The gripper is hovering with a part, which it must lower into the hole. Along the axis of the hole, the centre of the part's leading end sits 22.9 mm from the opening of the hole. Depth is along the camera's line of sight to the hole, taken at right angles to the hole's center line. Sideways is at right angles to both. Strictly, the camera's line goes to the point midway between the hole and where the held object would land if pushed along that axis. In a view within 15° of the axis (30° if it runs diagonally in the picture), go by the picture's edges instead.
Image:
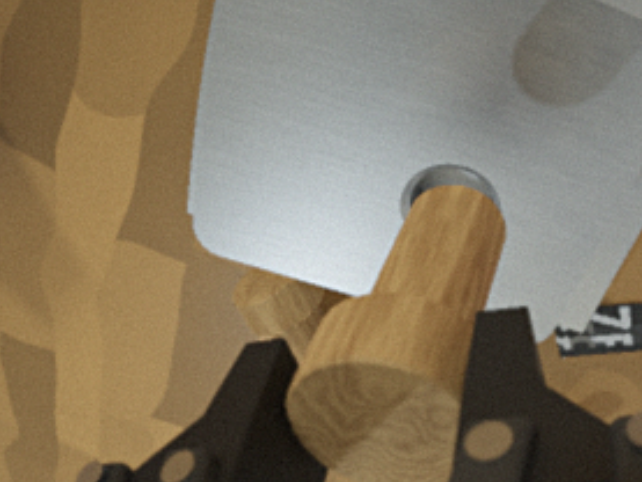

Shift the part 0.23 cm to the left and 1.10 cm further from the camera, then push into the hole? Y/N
No. Swing the part's rear end 3 degrees to the right and 3 degrees nearer to the camera, pivoting on its tip. Then make that move, and push it straight in.
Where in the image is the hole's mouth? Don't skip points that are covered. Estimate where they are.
x=450, y=209
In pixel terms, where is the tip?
x=456, y=228
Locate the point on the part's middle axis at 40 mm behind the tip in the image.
x=392, y=404
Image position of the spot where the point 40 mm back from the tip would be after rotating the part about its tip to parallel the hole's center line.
x=409, y=396
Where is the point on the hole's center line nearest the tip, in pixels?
x=428, y=274
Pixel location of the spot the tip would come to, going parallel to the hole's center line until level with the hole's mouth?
x=476, y=168
